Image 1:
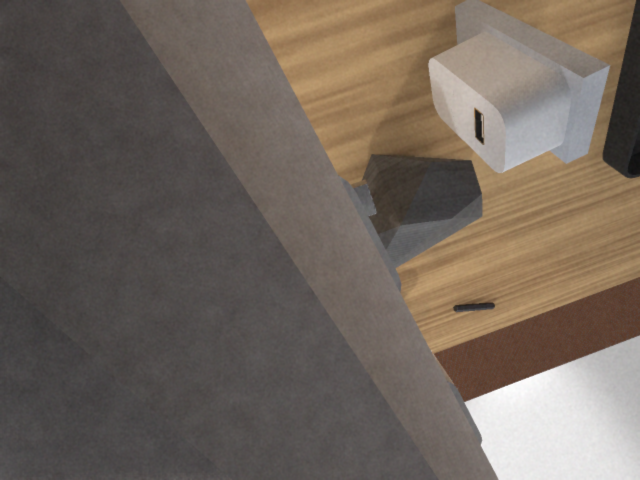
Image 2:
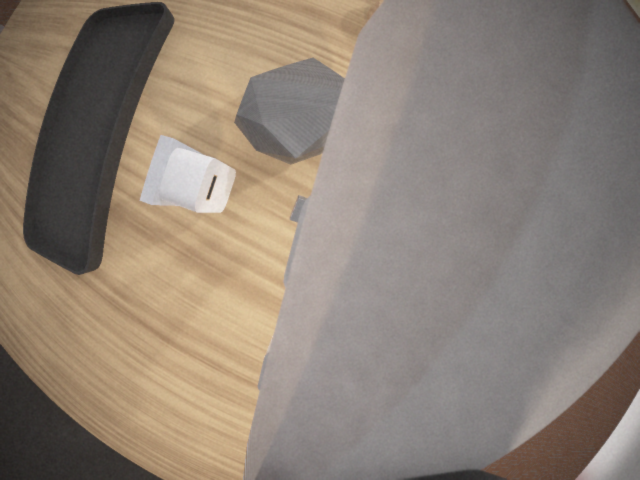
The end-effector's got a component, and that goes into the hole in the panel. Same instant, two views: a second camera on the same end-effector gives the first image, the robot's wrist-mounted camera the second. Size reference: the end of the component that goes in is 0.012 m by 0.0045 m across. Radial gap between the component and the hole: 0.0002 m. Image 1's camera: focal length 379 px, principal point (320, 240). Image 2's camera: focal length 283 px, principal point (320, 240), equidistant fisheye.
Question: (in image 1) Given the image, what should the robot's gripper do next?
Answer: Swing the component's tail end 7° toward the bottom of the picture and 8° to the near side, pivoting on its tip. Twist it 23° clockwise, as seen from its tail end. Move the component 5.5 mm toward the top of the picture. Then slide it straight in.
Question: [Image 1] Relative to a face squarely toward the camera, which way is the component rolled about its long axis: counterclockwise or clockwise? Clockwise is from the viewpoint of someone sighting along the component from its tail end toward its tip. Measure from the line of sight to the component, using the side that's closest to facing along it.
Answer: Clockwise
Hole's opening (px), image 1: (479, 126)
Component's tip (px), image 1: (371, 196)
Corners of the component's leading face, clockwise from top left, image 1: (365, 179), (375, 208), (377, 213), (366, 183)
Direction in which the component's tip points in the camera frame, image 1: [0.93, -0.30, -0.20]
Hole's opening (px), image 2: (211, 187)
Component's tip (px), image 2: (293, 207)
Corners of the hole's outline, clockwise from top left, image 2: (213, 175), (217, 176), (209, 199), (206, 199)
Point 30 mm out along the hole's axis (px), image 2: (266, 206)
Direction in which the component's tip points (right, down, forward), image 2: [-0.92, -0.30, -0.25]
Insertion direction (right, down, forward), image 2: [-0.94, -0.33, -0.07]
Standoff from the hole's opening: 43.2 mm
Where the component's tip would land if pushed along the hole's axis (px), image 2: (211, 179)
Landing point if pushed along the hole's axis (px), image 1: (486, 141)
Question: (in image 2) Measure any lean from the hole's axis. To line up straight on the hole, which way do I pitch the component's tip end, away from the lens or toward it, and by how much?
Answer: Away from the lens, 11°
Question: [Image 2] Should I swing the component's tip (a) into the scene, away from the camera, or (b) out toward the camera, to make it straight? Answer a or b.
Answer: a
